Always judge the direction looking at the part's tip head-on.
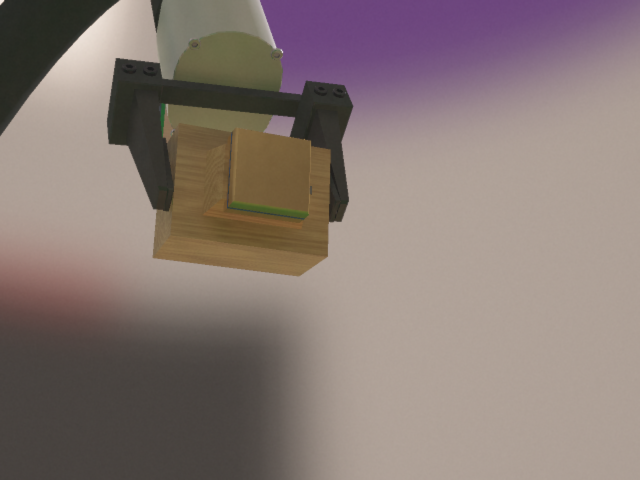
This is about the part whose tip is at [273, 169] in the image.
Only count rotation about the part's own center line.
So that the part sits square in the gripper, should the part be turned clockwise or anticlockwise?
anticlockwise
